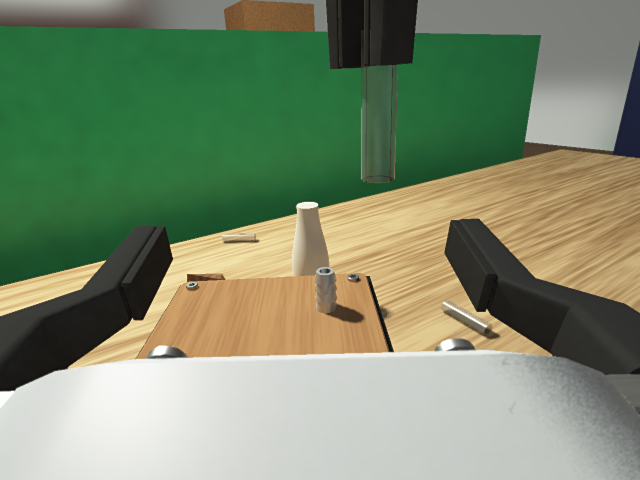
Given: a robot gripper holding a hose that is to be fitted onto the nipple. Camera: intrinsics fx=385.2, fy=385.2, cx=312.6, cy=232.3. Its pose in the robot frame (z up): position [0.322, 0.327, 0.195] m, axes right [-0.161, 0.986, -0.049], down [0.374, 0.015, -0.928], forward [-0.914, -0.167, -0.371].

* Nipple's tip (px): (325, 271)
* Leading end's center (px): (377, 179)
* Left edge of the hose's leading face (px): (361, 179)
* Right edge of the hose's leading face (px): (394, 178)
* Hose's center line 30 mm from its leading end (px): (379, 79)
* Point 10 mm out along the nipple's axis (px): (323, 242)
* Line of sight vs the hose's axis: 76 deg
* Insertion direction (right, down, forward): [0.05, 0.93, 0.37]
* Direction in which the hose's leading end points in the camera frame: [0.05, 0.93, 0.37]
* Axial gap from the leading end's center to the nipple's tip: 27.0 mm
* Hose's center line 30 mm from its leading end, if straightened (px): (379, 79)
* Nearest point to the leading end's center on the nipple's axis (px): (321, 190)
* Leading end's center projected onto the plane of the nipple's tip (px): (376, 255)
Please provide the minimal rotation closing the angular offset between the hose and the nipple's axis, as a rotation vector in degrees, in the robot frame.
[0, 0, 0]
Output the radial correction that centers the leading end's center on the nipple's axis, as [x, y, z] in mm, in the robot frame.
[13.1, -16.5, 0.0]
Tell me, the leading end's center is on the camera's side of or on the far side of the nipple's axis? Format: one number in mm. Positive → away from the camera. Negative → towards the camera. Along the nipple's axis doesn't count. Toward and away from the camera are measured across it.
11.9
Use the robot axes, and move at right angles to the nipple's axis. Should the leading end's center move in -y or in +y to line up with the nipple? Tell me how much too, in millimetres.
-y, 16.5 mm
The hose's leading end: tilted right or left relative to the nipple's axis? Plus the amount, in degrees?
0 deg
